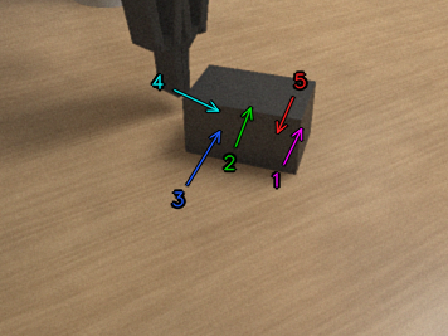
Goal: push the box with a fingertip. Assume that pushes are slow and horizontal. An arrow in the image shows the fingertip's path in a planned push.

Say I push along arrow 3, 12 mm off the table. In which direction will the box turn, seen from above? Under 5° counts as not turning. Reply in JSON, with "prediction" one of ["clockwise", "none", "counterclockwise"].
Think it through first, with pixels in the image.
The push goes from (187, 184) to (219, 131).
In the image, it goes mostly up.
The center of mass is at (250, 116). Projected to the push's height, it's at (250, 127).
The push's line passes left of the center of mass.
Pushing up, left of the center of mass, turns it clockwise.
Answer: {"prediction": "clockwise"}
